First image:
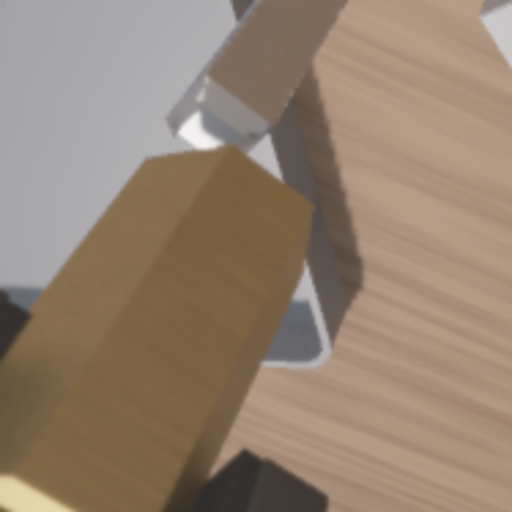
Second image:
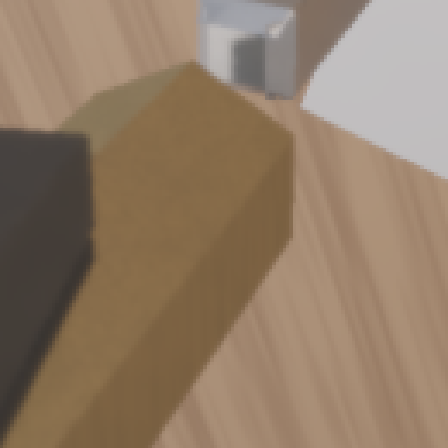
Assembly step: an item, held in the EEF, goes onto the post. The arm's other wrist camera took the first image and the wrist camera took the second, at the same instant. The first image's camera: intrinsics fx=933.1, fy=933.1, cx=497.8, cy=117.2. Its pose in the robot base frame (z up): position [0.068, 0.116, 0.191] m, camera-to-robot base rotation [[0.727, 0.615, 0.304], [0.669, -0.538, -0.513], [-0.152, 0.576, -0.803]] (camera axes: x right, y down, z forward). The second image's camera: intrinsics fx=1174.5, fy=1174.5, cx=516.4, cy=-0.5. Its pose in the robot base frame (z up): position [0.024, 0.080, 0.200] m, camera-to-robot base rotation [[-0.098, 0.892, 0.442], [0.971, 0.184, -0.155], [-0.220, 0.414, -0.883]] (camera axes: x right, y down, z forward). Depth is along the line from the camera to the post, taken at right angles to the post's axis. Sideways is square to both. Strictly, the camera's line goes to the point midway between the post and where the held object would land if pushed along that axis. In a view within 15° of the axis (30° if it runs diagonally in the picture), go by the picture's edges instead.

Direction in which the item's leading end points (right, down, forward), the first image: [0.16, -0.57, 0.81]
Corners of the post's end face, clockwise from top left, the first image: [199, 93], [257, 137], [221, 173], [164, 131]
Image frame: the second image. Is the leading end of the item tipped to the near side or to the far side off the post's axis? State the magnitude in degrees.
0.5° to the far side
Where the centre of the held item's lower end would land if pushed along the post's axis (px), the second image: [238, 115]
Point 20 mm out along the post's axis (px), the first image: [126, 260]
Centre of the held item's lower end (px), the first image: [228, 215]
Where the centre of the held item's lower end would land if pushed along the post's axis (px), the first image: [256, 167]
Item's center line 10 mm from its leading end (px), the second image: [138, 230]
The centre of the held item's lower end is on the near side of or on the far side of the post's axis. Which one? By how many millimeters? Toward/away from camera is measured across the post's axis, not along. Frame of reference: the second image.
5 mm to the far side
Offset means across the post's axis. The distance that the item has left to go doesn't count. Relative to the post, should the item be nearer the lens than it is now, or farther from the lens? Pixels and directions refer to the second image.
Nearer
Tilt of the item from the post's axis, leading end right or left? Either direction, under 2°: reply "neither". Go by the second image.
neither
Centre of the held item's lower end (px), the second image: [197, 163]
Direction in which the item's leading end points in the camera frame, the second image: [0.22, -0.40, 0.89]
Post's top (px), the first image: [211, 134]
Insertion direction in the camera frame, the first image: [0.15, -0.58, 0.80]
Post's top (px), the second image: [237, 57]
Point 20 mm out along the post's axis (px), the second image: [121, 179]
